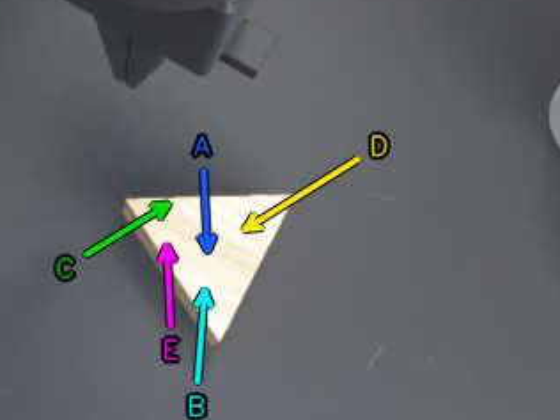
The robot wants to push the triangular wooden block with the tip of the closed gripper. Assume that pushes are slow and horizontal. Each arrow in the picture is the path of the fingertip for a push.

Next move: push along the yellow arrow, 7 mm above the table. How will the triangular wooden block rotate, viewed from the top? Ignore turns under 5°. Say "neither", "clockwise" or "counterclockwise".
neither
